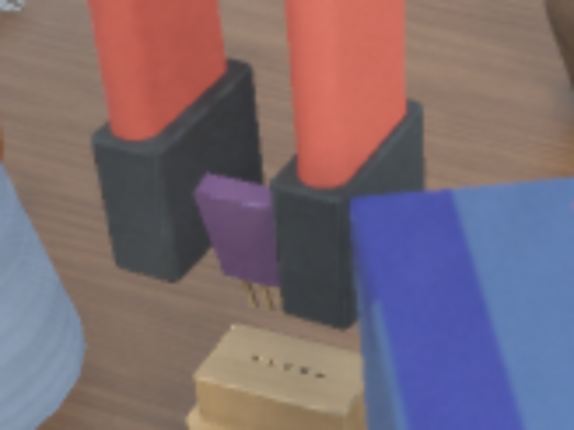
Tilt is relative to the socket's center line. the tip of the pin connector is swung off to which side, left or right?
right
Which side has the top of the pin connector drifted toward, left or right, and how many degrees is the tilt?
Left, 7°
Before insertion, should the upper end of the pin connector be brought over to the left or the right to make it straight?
right
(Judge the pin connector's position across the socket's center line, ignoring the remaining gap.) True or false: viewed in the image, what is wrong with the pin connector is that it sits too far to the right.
True
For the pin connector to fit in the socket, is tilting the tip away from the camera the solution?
No
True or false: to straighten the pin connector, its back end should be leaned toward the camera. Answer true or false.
false
